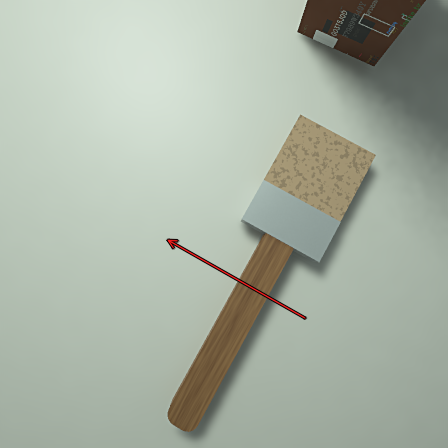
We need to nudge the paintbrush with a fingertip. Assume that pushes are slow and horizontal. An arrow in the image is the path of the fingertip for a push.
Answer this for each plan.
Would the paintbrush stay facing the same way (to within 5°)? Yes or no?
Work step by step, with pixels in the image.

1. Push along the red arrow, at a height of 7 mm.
Center of mass: (277, 243)
Path: (304, 317) to (168, 240)
Looking along the push, its line passes 30 mm left of the center of mass.
Pushing on the left turns it clockwise.
Answer: No
